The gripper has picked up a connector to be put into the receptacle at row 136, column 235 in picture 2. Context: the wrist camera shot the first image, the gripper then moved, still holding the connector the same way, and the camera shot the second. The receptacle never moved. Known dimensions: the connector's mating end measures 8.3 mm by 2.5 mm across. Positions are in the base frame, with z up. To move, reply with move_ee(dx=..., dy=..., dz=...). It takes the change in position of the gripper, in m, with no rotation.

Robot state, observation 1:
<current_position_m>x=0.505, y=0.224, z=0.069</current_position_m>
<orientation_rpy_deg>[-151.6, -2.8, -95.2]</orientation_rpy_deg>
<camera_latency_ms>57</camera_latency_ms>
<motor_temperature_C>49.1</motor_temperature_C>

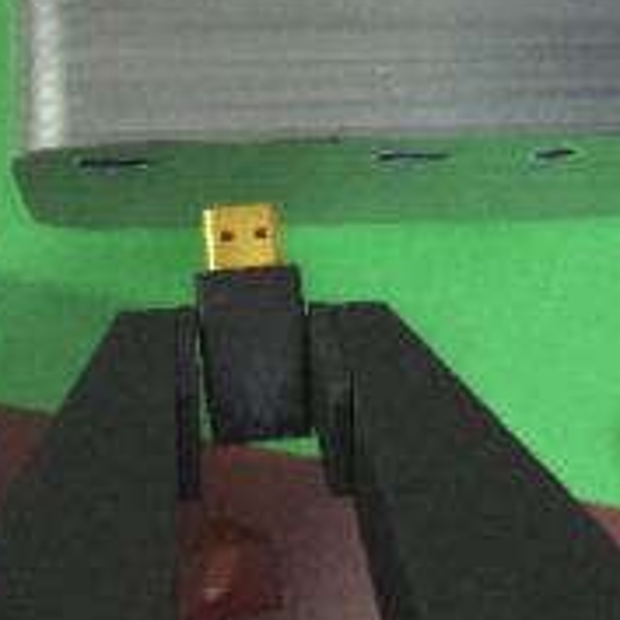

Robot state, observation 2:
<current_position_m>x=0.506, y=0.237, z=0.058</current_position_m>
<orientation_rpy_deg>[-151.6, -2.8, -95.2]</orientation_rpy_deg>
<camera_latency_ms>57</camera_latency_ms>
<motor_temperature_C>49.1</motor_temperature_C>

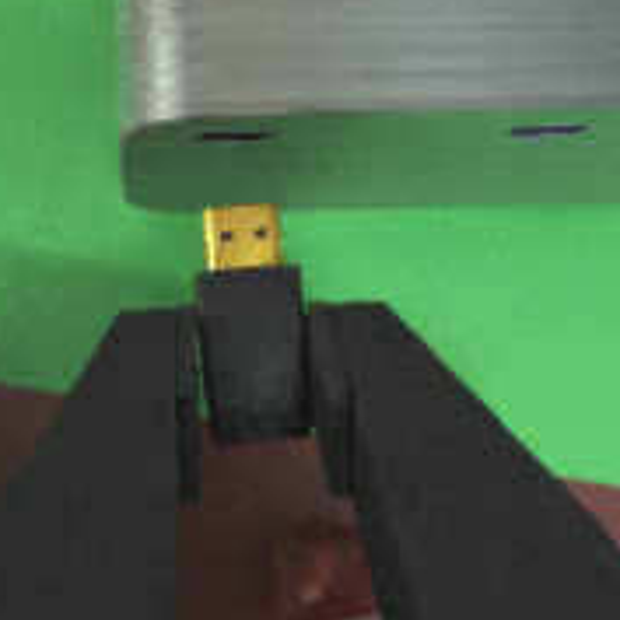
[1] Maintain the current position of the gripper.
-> move_ee(dx=0.000, dy=0.000, dz=0.000)
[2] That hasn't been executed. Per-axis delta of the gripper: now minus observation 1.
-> x=0.001, y=0.013, z=-0.011
